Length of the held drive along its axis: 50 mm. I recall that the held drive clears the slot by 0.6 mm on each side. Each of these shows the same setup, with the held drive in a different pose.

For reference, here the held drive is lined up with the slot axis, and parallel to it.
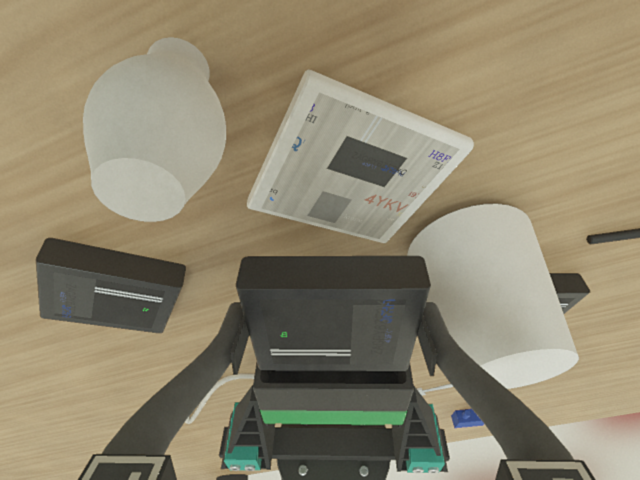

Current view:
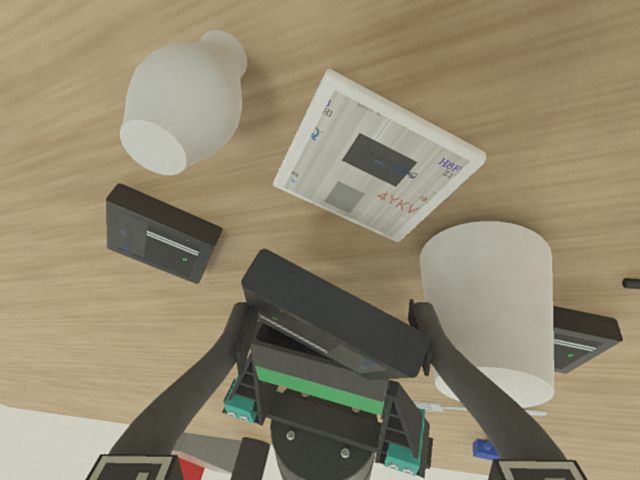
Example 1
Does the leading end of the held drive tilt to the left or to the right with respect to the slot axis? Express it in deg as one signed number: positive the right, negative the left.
-7

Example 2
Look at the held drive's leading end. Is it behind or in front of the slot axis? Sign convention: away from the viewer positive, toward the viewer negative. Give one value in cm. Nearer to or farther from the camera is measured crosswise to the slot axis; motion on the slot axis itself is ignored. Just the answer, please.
-0.4

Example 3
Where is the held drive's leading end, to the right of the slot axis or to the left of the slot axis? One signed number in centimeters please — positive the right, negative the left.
-0.2

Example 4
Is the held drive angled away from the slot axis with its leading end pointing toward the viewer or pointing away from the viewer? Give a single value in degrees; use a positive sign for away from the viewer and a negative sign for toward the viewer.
26

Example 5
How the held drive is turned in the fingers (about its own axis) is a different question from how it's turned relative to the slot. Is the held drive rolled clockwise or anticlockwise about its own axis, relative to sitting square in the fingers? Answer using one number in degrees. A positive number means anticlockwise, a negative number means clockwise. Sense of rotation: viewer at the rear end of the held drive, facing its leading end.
-27

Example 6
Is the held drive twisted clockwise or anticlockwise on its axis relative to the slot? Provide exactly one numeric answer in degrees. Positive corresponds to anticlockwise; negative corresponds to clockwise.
-9
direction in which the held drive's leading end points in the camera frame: [-0.13, 0.35, 0.93]

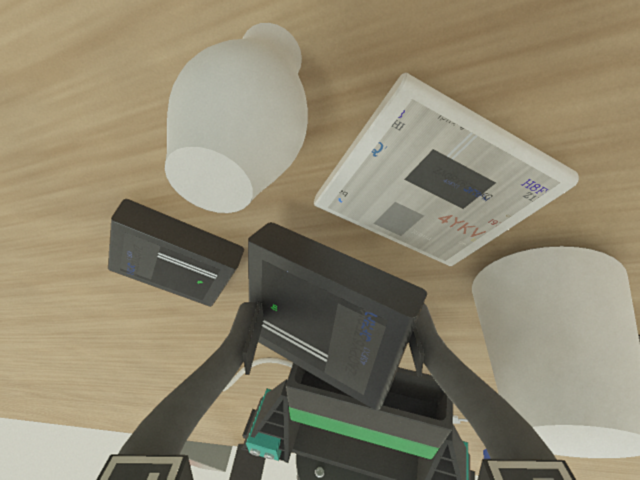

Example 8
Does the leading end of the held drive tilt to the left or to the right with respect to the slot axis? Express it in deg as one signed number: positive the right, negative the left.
-5

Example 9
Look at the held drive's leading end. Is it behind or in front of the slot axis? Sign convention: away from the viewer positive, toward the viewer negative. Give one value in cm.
0.3

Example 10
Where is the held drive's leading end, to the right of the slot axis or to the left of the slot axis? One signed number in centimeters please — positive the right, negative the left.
-2.2

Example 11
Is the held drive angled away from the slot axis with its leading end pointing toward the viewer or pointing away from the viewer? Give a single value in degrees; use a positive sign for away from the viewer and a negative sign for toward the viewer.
-8

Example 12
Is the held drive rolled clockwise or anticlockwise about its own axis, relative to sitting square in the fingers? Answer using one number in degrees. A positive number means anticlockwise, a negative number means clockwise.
-29

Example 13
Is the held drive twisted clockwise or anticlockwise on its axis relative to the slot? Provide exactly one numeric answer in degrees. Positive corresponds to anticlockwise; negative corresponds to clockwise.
-15
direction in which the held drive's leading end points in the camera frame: [-0.11, 0.78, 0.61]

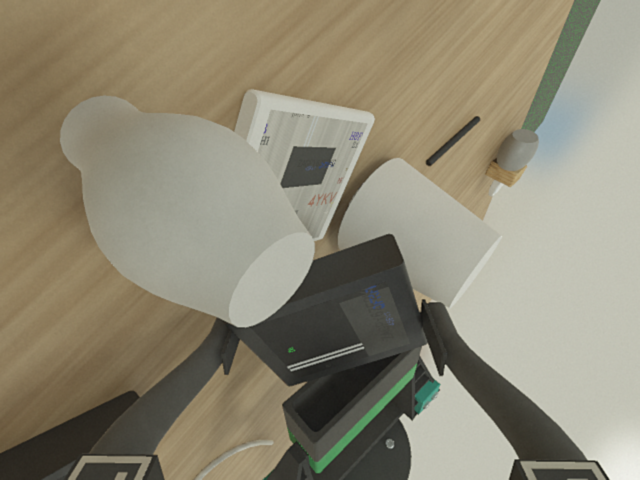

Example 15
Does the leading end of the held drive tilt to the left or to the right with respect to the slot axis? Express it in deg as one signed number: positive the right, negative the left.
18

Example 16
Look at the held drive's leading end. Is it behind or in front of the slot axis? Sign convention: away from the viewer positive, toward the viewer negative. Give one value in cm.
0.3

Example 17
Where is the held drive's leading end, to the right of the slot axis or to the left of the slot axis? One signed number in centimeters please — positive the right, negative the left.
-0.3

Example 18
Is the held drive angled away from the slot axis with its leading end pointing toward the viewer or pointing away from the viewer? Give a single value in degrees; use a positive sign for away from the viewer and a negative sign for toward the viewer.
5

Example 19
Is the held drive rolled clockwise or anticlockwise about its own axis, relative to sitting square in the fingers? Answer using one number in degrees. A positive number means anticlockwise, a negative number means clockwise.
10

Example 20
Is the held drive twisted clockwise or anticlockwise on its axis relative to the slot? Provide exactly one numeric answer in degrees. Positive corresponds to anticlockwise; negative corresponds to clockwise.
-34
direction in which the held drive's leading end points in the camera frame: [0.34, 0.65, 0.68]

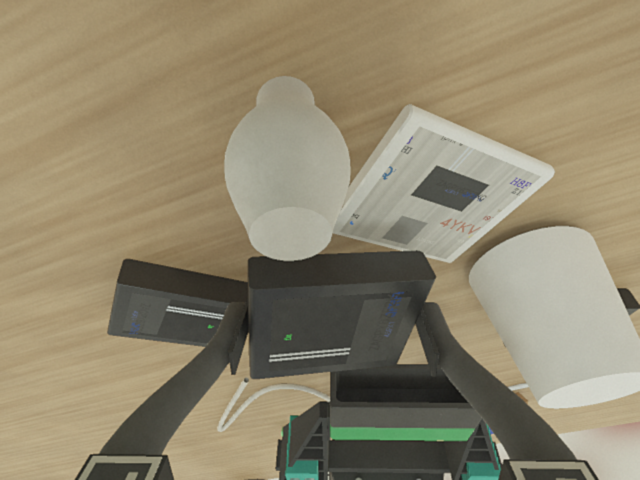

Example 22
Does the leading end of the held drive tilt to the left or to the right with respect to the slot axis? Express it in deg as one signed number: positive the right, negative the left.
-7

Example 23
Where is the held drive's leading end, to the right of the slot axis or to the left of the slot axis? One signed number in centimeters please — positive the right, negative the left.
-3.5

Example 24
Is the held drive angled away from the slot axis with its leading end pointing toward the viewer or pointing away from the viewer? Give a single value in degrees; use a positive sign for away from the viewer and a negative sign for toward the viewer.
-4

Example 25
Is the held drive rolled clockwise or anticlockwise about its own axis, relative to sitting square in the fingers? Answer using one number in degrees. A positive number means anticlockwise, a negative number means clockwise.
11

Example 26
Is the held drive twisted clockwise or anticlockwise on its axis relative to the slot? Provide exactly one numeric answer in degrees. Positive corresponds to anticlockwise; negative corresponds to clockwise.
11
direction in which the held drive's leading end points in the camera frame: [-0.11, 0.75, 0.65]

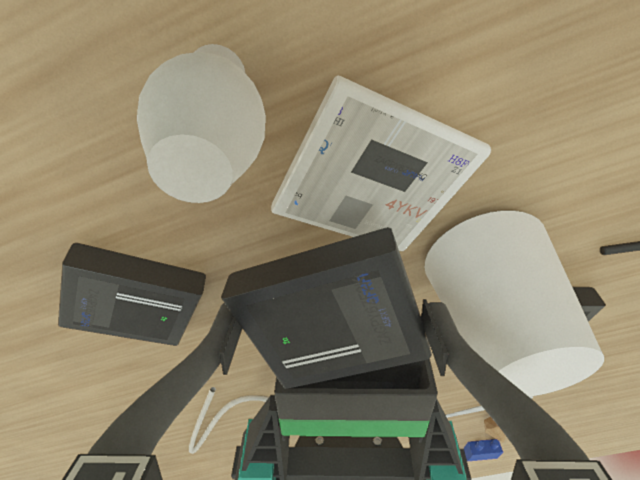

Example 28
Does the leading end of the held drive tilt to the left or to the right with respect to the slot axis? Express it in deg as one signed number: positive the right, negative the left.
20

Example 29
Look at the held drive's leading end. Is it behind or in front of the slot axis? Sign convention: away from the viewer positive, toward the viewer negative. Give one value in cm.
-0.3

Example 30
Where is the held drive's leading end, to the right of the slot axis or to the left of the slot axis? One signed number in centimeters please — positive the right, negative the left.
-0.1

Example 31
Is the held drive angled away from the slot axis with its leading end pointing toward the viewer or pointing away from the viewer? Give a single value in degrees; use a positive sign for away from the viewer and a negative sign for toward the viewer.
-3

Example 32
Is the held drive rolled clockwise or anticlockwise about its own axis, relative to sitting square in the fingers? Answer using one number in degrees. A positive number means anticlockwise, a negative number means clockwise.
-1

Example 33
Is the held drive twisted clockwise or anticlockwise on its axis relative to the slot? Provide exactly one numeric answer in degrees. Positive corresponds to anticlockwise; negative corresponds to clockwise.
0
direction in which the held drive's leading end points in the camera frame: [0.36, 0.78, 0.51]
